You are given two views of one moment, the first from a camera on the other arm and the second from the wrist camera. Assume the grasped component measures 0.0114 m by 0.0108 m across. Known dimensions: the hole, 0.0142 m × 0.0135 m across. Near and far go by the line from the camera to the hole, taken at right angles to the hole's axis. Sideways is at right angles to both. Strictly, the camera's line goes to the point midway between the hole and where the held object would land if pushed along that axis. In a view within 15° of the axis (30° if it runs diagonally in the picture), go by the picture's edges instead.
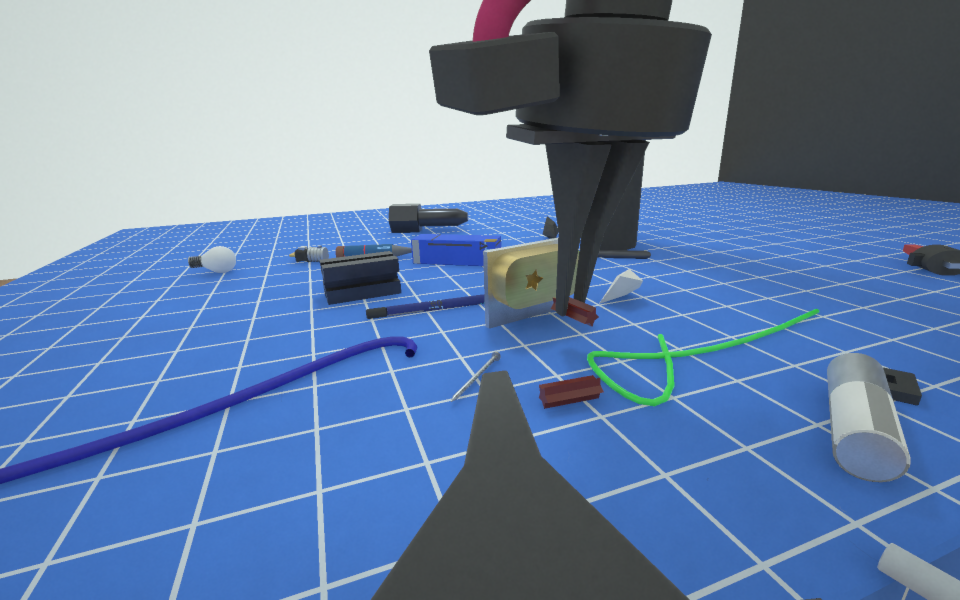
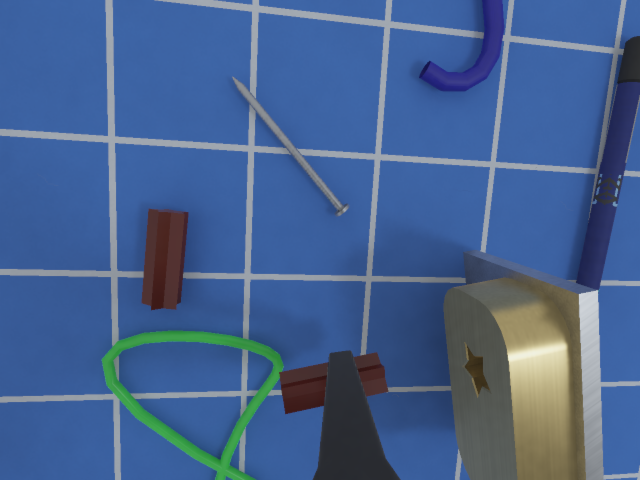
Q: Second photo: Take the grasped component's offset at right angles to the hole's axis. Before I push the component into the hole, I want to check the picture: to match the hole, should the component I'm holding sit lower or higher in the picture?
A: lower
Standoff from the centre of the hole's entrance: 24 mm
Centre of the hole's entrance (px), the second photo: (475, 371)
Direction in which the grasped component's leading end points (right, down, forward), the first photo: [-0.53, -0.28, 0.80]
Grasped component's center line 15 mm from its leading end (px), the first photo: (574, 310)
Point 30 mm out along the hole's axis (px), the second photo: (369, 394)
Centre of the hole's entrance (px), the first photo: (533, 280)
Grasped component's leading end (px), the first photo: (557, 302)
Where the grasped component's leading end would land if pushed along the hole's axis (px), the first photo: (532, 292)
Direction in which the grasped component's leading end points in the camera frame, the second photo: [0.98, -0.17, 0.12]
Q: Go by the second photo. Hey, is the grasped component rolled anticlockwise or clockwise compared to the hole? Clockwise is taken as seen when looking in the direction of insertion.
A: Clockwise
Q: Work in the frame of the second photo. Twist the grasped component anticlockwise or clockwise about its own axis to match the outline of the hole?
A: Anticlockwise
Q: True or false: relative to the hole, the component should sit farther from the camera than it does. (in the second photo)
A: False
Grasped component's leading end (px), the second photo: (381, 373)
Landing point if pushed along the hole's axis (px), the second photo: (460, 356)
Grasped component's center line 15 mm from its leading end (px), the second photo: (330, 384)
